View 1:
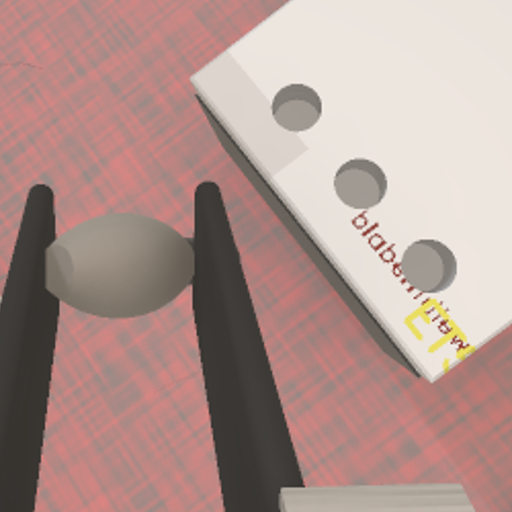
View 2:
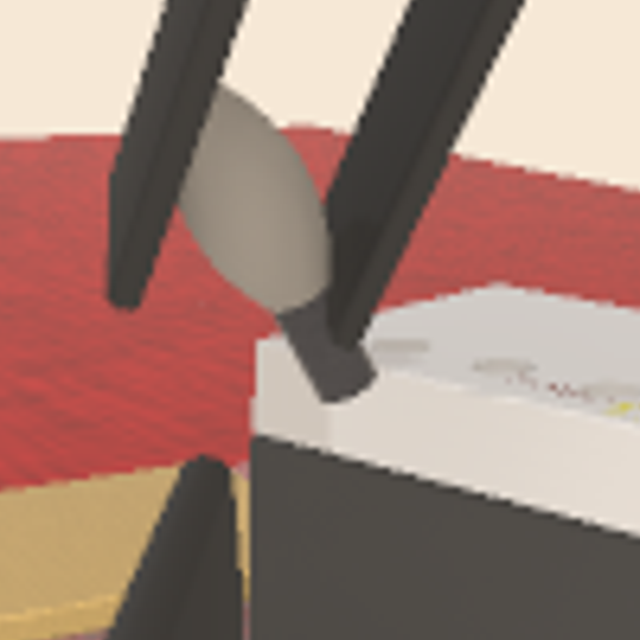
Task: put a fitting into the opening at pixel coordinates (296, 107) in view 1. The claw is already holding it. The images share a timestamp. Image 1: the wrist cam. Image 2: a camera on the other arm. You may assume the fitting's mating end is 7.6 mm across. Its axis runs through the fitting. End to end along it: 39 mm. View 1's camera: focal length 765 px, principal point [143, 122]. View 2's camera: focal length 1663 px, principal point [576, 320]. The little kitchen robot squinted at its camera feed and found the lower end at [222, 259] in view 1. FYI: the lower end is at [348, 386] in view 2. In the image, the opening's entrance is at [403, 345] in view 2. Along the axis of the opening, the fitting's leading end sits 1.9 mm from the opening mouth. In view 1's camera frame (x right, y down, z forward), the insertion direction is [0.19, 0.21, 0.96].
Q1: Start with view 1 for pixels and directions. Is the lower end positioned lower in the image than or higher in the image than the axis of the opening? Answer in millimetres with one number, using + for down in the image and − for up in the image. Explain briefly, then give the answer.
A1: Lower end at [222, 259], opening at [296, 107]
Gap along the axis ≈ 1.9 mm
Pushed straight in, it lands at [223, 259]
Its miss has a component of 150.4 px down in the image
Scale that way ≈ 5.73 px/mm
Offset = 150.4 / 5.73 = 26.2 mm
So: 26.2
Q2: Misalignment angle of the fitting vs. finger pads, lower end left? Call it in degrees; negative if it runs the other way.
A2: -40
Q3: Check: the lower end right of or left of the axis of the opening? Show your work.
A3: Lower end at [222, 259], opening at [296, 107]
Gap along the axis ≈ 1.9 mm
Pushed straight in, it lands at [223, 259]
Its miss has a component of 78.1 px left
Scale that way ≈ 5.83 px/mm
Offset = 78.1 / 5.83 = 13.4 mm
So: left
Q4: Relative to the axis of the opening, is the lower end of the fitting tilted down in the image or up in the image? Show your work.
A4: Lower end at [222, 259]
30 mm back along its center line: [103, 266]
If it were straight, that would be at [200, 251]
The difference has a component of 13.0 px down in the image
At about 7.5 px/mm, that's 13.0 / 7.5 = 1.7 mm
Its rear end leans asin(1.7 / 30) = 3° that way, so its lower end points up in the image
So: up
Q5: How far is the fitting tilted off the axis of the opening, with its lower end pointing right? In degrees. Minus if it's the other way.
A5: 28
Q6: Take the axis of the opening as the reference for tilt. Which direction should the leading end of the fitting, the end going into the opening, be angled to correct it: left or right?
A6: left
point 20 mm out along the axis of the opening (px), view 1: [296, 77]
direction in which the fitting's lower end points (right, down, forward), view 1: [0.63, 0.11, 0.77]
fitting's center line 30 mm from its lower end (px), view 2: [231, 166]
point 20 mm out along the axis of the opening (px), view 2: [406, 199]
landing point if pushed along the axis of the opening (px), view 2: [348, 401]
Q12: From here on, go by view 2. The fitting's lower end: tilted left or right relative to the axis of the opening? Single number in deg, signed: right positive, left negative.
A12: 26
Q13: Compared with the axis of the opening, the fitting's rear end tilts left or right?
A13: left
